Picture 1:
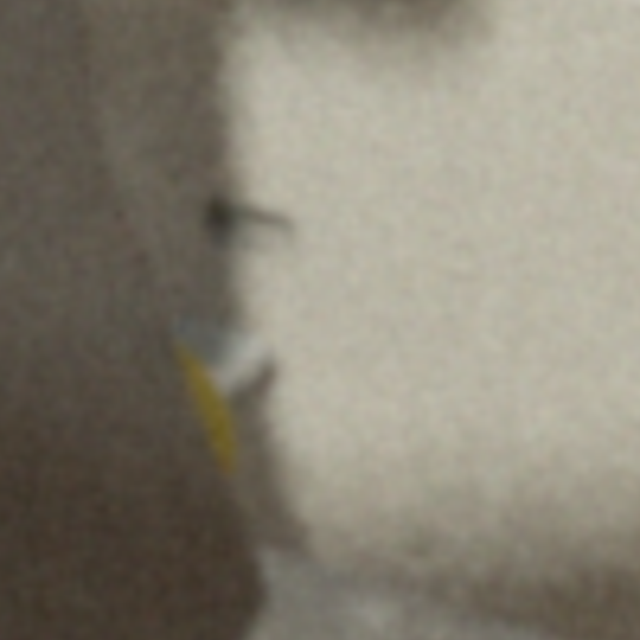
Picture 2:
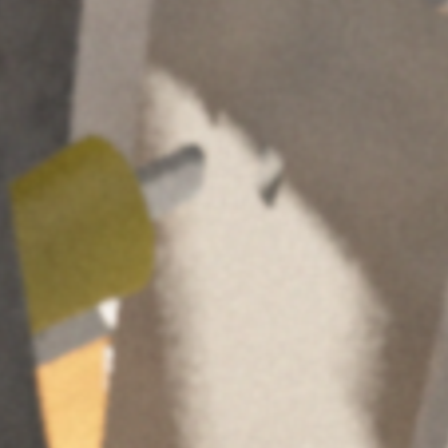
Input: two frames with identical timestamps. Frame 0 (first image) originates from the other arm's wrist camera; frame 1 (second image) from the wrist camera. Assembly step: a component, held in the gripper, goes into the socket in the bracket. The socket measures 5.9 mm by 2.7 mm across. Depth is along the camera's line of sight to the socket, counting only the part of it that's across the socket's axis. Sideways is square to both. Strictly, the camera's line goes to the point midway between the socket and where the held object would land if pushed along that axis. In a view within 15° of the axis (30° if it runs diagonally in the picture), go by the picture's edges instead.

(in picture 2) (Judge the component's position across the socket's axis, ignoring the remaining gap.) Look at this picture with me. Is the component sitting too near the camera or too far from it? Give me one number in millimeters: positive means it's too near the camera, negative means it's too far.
-3.2 mm
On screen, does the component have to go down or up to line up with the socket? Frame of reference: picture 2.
Down
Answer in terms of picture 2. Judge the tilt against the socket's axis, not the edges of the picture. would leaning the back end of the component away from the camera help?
yes
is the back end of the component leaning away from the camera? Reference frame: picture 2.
no
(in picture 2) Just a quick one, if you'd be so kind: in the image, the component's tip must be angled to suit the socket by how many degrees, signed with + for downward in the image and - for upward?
+8.3°
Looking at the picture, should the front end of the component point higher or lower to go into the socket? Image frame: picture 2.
lower
